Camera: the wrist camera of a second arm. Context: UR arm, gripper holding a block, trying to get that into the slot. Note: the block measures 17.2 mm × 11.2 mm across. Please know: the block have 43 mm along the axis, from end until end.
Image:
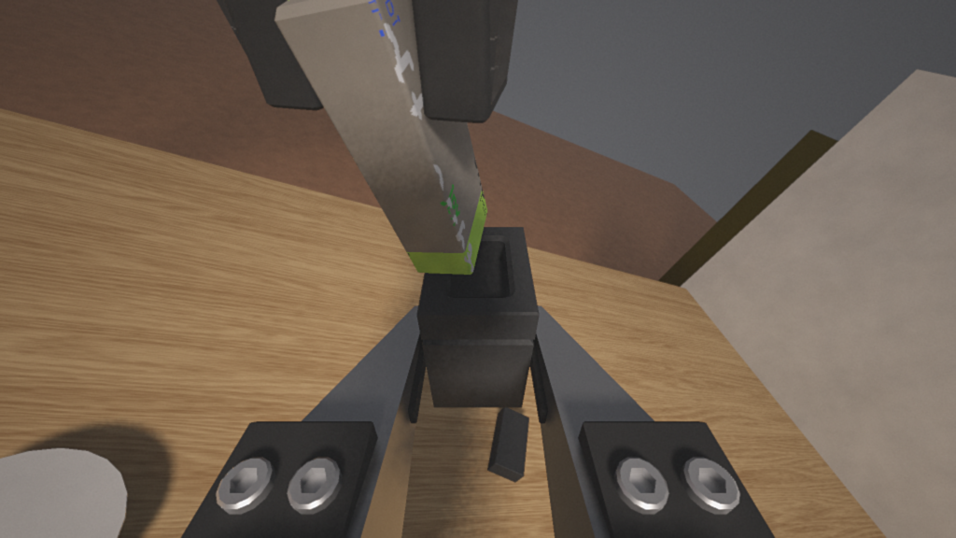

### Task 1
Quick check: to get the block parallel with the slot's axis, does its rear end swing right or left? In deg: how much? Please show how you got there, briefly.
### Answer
Leading end at (454, 241)
30 mm back along its center line: (399, 93)
If it were straight, that would be at (445, 74)
The difference has a component of 43.6 px left
At about 7.21 px/mm, that's 43.6 / 7.21 = 6.0 mm
Its rear end leans asin(6.0 / 30) = 12° that way, so its leading end points right
Answer: right, 12°
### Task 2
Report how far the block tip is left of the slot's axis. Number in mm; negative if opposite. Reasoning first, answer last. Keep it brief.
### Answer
Leading end at (454, 241), slot at (478, 263)
Gap along the axis ≈ 6.4 mm
Pushed straight in, it lands at (456, 265)
Its miss has a component of 21.7 px left
Scale that way ≈ 4.59 px/mm
Offset = 21.7 / 4.59 = 4.7 mm
Answer: 4.7
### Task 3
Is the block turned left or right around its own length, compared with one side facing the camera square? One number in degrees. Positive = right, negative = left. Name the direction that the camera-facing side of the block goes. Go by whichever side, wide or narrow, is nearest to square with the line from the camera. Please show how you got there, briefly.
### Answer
Across its leading end, its midline runs from (432, 241) to (478, 242)
Square to the camera, that would run from (432, 250) to (477, 233)
So it's rolled about 28° left
Answer: -28
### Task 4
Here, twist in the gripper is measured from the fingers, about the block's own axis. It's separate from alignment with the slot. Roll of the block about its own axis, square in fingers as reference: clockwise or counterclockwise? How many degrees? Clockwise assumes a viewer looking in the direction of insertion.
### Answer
counterclockwise, 1°
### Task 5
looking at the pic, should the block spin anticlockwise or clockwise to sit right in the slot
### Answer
anticlockwise
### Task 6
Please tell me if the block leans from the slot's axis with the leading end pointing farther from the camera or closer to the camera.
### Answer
farther
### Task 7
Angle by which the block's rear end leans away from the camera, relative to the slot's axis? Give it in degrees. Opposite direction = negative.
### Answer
-11
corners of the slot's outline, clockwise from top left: (451, 237), (504, 237), (510, 294), (445, 294)
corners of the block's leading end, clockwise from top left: (441, 214), (484, 214), (470, 273), (422, 272)
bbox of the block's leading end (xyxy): [422, 214, 484, 273]
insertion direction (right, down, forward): [0.00, 0.75, 0.66]
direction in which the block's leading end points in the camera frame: [0.19, 0.60, 0.78]
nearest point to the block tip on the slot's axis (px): (478, 239)
